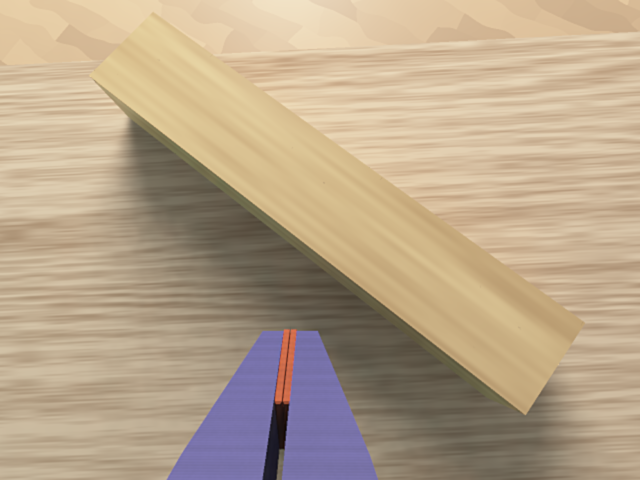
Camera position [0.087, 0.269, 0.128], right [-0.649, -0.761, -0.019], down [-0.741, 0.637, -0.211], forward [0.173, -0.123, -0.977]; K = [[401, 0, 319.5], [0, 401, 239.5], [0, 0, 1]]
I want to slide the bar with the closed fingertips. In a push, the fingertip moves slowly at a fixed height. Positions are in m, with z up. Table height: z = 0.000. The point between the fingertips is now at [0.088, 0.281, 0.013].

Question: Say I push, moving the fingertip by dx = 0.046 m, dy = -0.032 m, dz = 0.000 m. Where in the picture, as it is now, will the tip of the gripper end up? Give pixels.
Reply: [277, 164]

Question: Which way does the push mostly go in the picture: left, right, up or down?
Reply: up

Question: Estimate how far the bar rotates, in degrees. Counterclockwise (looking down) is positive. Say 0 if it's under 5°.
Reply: -9

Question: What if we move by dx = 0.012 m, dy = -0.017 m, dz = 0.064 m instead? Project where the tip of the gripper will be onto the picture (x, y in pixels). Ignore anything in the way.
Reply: [294, 225]

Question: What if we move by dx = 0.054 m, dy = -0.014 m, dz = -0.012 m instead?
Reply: [223, 193]
